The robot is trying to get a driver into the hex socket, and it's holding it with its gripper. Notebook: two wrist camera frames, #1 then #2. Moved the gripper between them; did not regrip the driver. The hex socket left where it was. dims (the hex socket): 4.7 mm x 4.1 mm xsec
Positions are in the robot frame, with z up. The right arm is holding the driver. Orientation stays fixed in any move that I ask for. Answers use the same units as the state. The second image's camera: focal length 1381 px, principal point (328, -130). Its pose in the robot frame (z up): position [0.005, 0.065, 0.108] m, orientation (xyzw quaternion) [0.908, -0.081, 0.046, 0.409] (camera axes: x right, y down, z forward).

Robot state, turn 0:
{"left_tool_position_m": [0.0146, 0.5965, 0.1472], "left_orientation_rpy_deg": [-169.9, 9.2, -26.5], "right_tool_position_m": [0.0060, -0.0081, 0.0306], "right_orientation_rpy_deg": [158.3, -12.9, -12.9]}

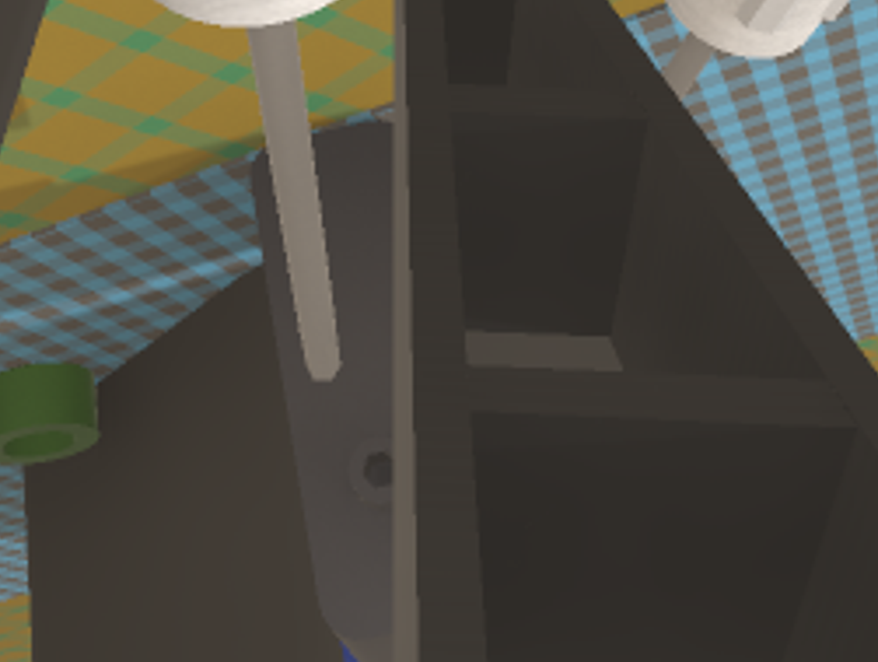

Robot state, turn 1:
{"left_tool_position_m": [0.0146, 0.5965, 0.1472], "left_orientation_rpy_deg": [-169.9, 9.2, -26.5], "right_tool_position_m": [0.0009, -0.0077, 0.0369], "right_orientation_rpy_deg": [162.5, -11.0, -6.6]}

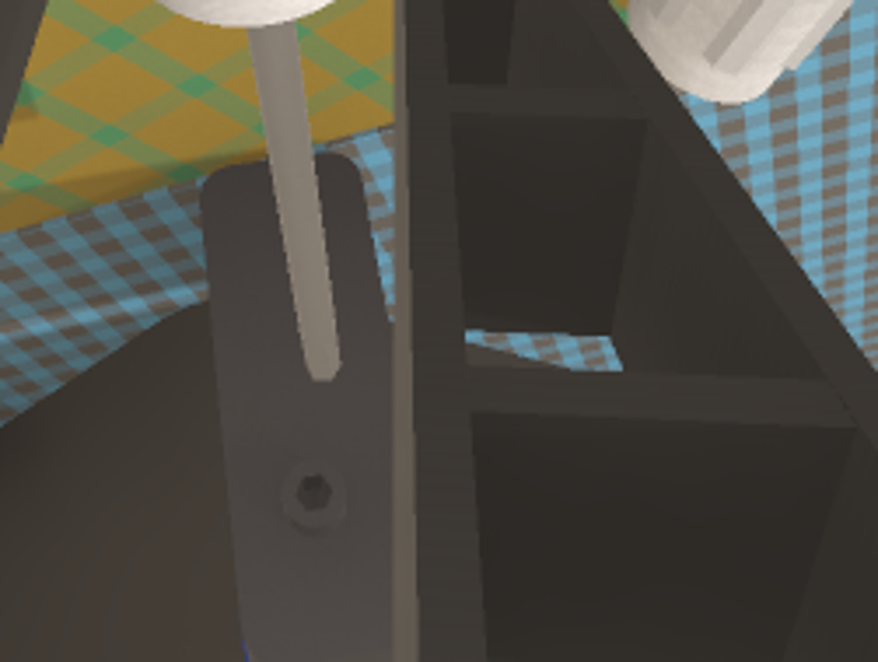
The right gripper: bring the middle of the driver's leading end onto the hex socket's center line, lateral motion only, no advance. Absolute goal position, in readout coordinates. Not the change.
[-0.0020, -0.0074, 0.0466]
